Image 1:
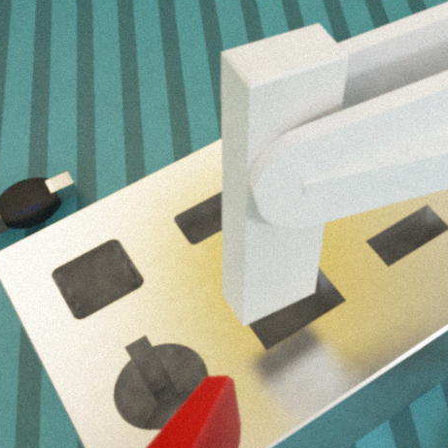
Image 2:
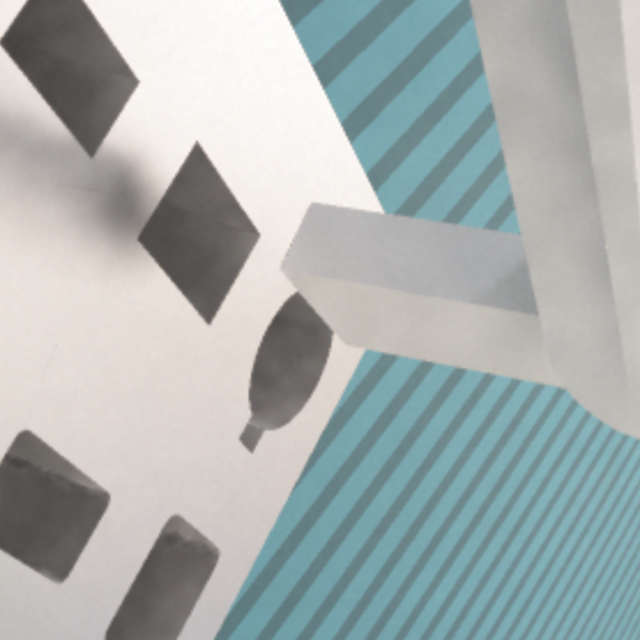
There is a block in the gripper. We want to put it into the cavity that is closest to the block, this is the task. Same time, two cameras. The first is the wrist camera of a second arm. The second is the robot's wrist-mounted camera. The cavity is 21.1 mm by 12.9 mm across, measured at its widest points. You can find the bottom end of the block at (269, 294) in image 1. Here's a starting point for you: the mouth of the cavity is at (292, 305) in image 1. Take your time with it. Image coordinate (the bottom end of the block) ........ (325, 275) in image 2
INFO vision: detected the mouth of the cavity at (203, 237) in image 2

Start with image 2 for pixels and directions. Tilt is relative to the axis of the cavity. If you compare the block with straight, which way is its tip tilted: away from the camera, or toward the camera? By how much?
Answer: Away from the camera, 8 degrees
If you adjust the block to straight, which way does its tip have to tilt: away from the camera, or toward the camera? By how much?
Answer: Toward the camera, 8 degrees
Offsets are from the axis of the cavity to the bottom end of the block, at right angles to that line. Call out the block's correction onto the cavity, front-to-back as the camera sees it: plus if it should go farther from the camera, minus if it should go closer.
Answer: -5.8 mm
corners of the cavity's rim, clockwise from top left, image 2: (197, 139), (261, 235), (209, 326), (136, 239)
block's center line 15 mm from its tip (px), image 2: (440, 295)
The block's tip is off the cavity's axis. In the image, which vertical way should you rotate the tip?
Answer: Up
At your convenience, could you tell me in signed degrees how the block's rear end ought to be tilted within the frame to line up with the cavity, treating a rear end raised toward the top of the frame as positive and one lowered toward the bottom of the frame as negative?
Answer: -8°
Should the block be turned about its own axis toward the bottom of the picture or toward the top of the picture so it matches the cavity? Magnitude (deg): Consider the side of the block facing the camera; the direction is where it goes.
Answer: down, 1 deg
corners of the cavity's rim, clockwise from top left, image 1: (237, 310), (316, 263), (346, 300), (266, 350)
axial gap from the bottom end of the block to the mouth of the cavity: 12.7 mm
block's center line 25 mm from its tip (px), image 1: (274, 221)
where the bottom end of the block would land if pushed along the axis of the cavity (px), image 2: (229, 242)
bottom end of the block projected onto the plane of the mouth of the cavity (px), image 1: (277, 324)
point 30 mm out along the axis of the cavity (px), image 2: (441, 319)
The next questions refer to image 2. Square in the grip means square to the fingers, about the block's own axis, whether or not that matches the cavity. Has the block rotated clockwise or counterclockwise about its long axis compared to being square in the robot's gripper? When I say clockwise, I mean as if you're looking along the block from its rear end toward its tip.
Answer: counterclockwise
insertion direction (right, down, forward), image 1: [0.03, 0.62, 0.78]
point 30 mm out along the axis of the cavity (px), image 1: (272, 226)
